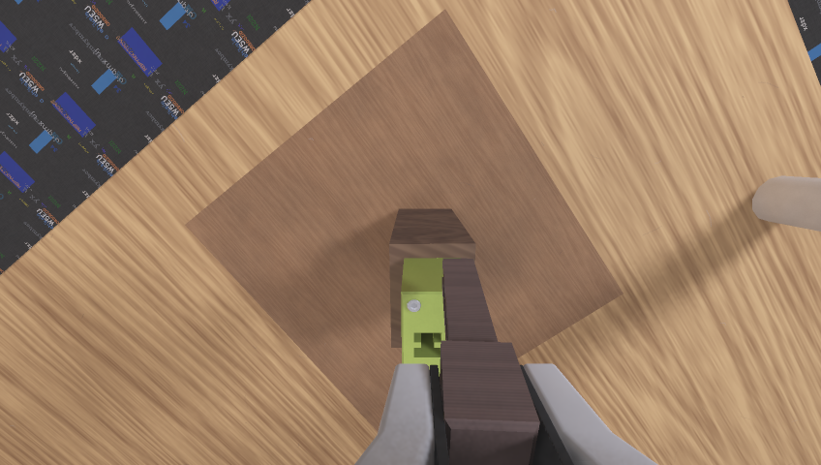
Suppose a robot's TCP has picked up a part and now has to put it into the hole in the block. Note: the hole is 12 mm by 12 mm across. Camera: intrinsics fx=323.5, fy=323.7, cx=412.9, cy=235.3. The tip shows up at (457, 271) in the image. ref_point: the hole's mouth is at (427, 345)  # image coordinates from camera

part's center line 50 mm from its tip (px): (475, 380)
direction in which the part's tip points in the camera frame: [0.05, -0.35, 0.93]

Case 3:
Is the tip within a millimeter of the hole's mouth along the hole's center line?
no
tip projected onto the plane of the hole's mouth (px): (451, 255)
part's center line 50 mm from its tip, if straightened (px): (489, 357)

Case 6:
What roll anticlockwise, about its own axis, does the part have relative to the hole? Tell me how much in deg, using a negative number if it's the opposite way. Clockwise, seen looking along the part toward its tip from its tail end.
0

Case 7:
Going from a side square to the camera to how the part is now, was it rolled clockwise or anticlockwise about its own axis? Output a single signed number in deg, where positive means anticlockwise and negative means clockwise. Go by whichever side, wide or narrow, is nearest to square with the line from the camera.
-11

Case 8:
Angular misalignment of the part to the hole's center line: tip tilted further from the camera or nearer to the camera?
nearer

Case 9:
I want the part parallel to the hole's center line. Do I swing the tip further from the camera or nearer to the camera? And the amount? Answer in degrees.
further, 6 deg

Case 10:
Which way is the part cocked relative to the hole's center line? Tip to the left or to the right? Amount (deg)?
right, 4 deg

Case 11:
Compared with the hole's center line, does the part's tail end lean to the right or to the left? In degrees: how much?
left, 4 deg

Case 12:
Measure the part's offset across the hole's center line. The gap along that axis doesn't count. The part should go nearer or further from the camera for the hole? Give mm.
Further, 39 mm.

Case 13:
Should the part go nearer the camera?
No
